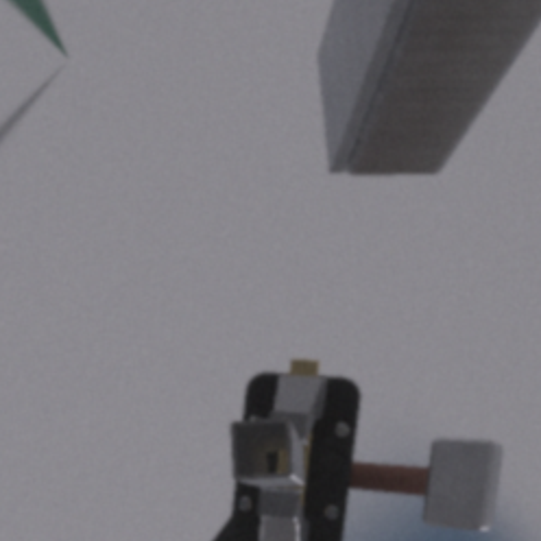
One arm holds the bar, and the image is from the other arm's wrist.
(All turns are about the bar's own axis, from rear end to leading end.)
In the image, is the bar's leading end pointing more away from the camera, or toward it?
Toward
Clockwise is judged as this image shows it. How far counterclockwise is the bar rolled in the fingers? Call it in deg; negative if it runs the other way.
+9
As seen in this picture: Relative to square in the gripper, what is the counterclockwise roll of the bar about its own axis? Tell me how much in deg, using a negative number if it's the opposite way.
+9
